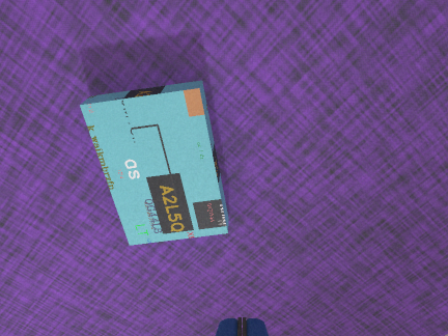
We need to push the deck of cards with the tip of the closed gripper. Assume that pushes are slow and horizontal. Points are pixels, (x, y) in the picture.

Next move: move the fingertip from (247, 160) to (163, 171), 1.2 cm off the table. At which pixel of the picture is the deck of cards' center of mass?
(163, 168)

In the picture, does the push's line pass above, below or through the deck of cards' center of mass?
Through it

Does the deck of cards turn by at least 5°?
No
